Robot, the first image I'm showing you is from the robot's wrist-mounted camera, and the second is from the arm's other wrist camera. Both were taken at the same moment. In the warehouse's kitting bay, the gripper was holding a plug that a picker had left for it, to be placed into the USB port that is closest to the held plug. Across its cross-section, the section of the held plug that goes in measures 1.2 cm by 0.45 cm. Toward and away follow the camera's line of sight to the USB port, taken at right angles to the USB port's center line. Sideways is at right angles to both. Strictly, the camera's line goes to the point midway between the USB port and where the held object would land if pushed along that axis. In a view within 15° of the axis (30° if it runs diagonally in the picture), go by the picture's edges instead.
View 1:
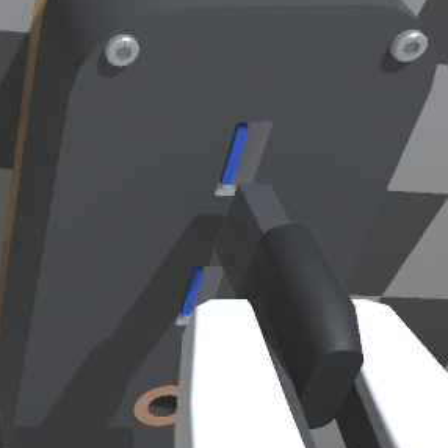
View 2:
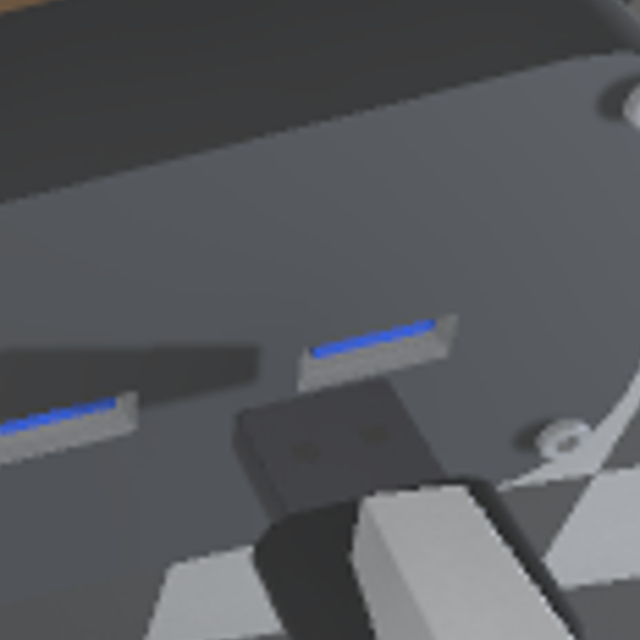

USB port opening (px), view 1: (243, 159)
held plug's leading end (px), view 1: (241, 217)
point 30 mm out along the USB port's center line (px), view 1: (322, 312)
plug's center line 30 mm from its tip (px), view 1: (319, 378)
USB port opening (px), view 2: (376, 353)
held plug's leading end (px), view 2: (307, 411)
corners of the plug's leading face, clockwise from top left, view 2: (234, 409), (387, 374), (379, 413), (230, 447)
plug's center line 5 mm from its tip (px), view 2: (332, 456)
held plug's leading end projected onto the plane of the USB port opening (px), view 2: (289, 378)
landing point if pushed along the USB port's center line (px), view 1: (233, 200)

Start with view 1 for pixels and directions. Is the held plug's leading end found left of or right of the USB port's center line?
left

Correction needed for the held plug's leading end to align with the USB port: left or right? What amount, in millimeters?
right, 3.5 mm

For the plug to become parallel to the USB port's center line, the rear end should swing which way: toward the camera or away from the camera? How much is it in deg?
0°

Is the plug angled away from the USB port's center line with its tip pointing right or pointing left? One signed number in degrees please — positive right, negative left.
0

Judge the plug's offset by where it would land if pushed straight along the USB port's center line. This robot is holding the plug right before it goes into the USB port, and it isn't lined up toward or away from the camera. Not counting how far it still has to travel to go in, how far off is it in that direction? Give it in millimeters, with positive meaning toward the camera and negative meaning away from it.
-6.1 mm

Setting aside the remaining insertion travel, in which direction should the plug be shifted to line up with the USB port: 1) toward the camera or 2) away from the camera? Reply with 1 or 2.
1
